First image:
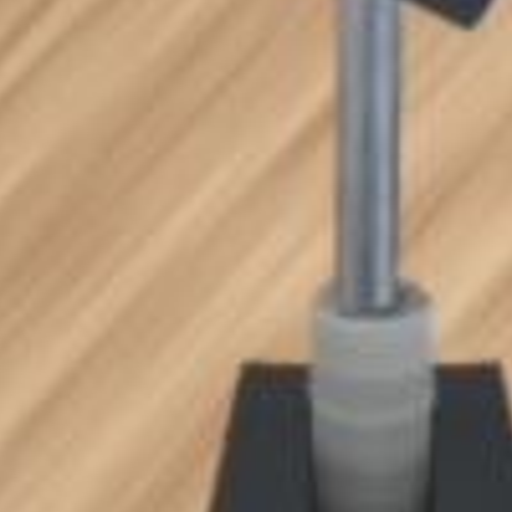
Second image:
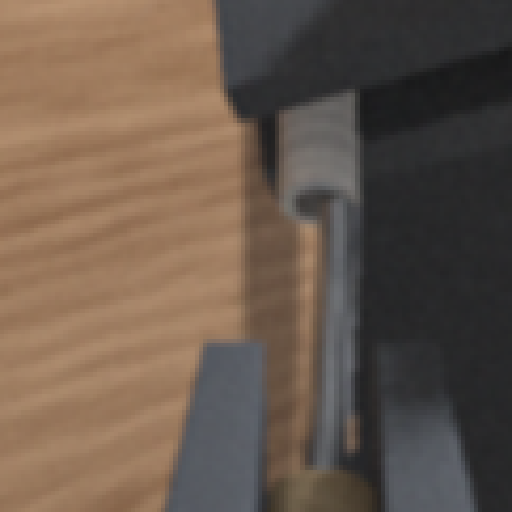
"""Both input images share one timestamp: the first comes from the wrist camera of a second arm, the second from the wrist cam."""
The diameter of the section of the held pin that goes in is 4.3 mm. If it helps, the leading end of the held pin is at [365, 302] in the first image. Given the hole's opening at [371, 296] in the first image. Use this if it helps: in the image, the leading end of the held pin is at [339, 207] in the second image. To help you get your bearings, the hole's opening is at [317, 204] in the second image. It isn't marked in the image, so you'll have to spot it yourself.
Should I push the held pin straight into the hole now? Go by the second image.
No. Tilt the held pin's back end 3 deg right, pivoting on its tip. Shift the held pin 2 mm left. Then push it straight in.
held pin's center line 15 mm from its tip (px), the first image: [368, 90]
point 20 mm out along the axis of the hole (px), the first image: [371, 20]
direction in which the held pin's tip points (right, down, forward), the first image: [-0.01, 0.99, 0.15]
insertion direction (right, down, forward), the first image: [0.00, 0.98, 0.20]
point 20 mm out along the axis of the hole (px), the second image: [317, 365]
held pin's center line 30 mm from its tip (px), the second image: [325, 459]
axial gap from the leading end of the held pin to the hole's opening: 1 mm
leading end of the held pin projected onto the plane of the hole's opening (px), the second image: [339, 202]
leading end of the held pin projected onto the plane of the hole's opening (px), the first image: [365, 310]
